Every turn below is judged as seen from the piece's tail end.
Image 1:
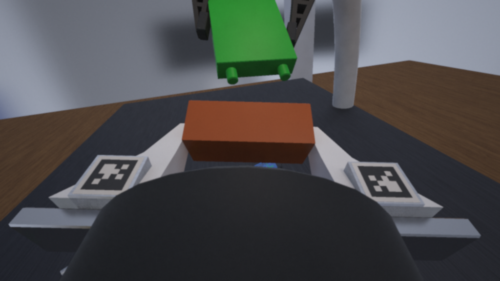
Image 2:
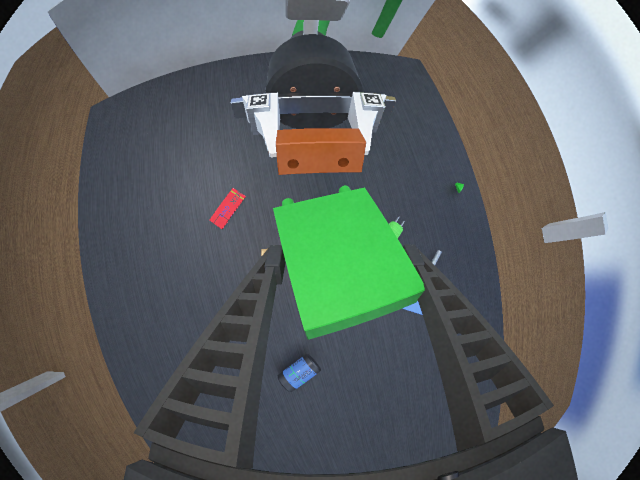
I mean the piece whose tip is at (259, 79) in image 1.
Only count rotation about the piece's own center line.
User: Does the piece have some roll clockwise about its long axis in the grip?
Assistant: no
